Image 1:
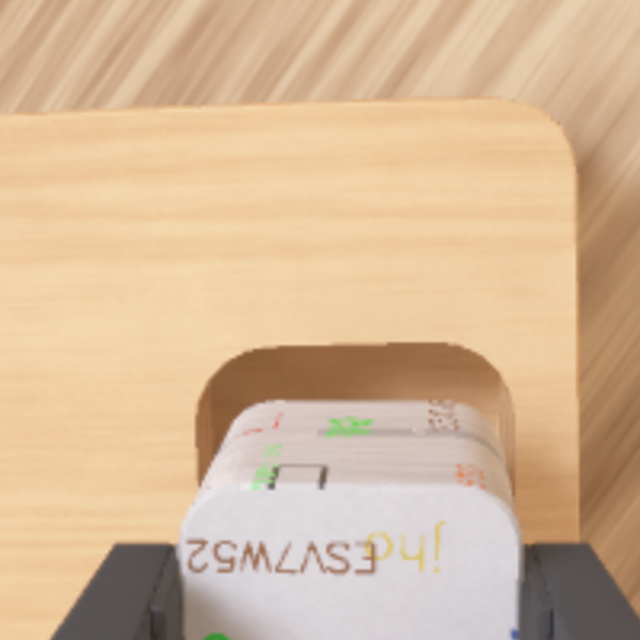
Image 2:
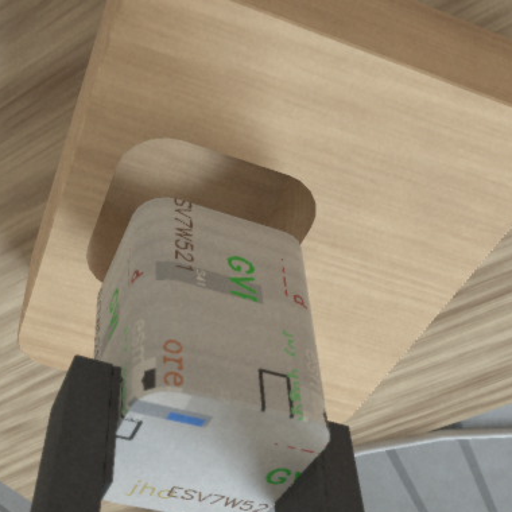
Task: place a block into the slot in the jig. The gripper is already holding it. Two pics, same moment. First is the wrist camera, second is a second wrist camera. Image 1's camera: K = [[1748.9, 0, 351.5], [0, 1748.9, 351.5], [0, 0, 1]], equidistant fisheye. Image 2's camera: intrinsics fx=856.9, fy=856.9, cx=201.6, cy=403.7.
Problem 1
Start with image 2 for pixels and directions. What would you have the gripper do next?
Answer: It's lined up and straight, so slide it straight in.

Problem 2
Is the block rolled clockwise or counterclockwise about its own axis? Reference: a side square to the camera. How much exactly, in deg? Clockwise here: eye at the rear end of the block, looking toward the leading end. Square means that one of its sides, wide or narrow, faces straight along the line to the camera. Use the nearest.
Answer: 24 deg clockwise
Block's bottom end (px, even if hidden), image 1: (362, 535)
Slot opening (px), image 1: (357, 501)
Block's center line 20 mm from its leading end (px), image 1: (357, 584)
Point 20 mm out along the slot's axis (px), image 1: (357, 544)
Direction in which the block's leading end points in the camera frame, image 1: [0.03, -0.16, 0.99]
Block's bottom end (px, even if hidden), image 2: (196, 277)
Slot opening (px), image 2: (198, 237)
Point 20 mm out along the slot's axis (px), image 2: (197, 310)
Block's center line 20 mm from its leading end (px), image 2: (200, 359)
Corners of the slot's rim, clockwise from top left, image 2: (131, 124), (334, 189), (250, 326), (75, 279)
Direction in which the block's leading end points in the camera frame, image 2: [-0.03, -0.79, 0.61]
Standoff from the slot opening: 12.4 mm
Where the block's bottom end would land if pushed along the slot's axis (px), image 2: (197, 232)
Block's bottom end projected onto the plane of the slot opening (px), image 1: (362, 508)
